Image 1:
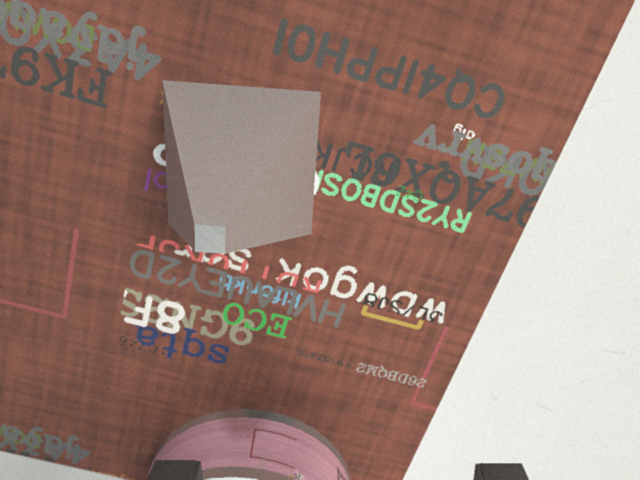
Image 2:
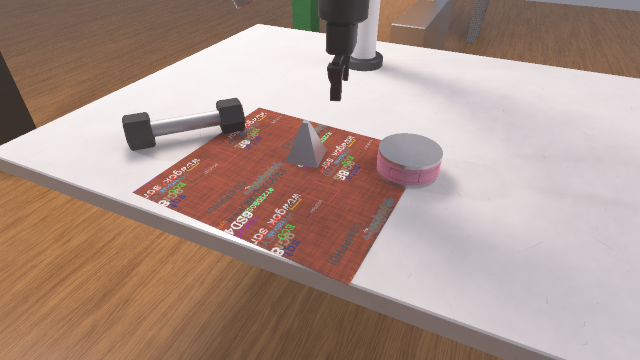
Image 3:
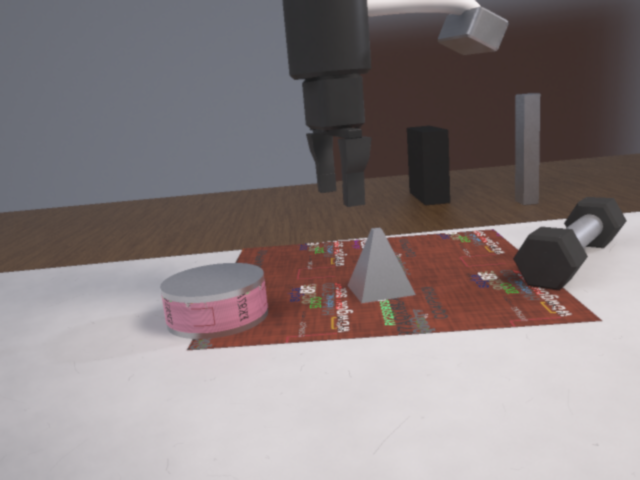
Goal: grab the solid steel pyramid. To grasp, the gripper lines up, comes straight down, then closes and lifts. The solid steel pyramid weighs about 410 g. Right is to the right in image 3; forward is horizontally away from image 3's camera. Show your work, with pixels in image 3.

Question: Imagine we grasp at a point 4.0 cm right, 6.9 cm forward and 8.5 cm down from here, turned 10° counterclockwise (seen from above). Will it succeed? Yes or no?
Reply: Open fingertips: (370, 262) and (403, 277)
Their height above the table: 1.0 cm
Way in: a finger hits the solid steel pyramid at (396, 262).
Answer: No
